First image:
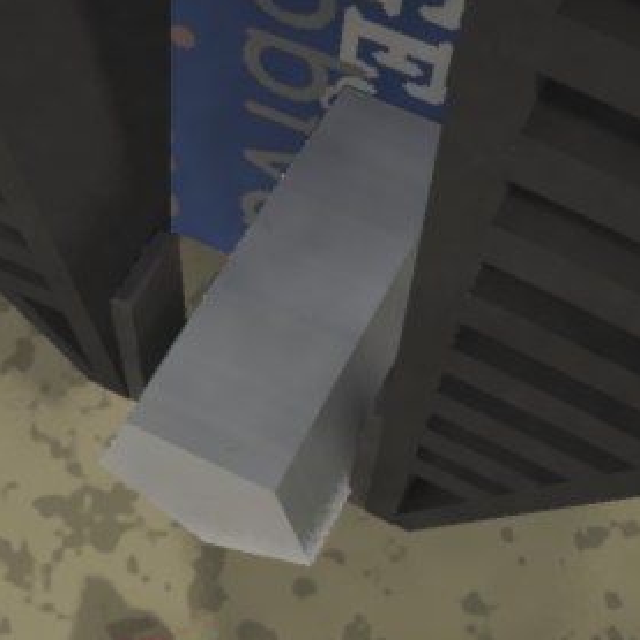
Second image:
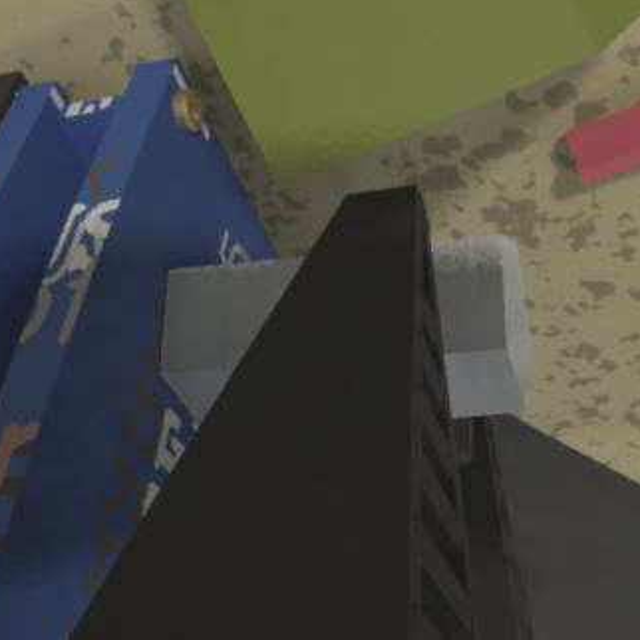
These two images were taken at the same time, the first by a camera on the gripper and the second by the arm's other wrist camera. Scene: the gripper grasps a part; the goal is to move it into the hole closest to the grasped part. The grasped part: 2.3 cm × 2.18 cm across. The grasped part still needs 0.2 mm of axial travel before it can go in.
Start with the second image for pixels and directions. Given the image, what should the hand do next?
It's lined up and straight, so slide it straight in.
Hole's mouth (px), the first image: (396, 168)
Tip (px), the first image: (396, 169)
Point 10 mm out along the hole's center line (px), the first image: (358, 231)
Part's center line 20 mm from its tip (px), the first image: (316, 303)
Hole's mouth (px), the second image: (197, 343)
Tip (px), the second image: (198, 343)
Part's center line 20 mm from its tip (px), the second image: (334, 333)
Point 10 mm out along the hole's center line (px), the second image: (263, 339)
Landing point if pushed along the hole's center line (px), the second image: (197, 343)
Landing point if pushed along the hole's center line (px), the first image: (396, 168)
